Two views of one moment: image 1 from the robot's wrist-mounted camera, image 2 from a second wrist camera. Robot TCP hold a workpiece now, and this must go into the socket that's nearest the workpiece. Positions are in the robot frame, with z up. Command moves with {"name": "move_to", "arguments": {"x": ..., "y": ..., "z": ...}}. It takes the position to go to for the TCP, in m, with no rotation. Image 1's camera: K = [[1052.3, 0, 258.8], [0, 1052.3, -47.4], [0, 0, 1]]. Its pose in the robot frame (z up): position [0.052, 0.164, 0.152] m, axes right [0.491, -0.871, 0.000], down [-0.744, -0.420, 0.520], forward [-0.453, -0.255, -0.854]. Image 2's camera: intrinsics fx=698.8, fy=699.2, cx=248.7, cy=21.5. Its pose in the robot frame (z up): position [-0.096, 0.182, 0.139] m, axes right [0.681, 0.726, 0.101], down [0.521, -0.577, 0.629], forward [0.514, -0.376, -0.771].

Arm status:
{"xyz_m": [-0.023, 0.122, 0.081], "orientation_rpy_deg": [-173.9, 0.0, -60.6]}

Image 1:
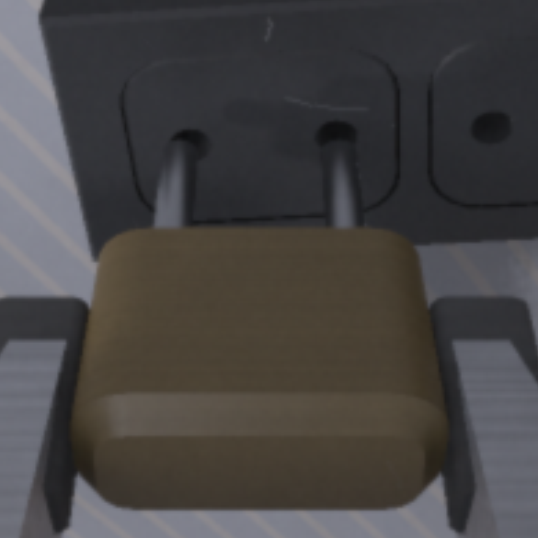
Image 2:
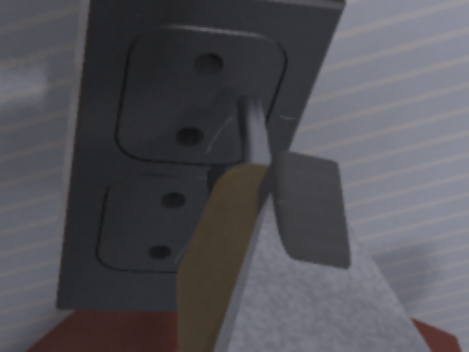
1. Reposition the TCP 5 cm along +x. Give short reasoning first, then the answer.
Now at [-0.023, 0.122, 0.081]
Move by [0.050, 0.000, 0.000]
x: -0.023 + 0.050 = 0.027
y: 0.122 + 0.000 = 0.122
z: 0.081 + 0.000 = 0.081
Answer: {"name": "move_to", "arguments": {"x": 0.027, "y": 0.122, "z": 0.081}}
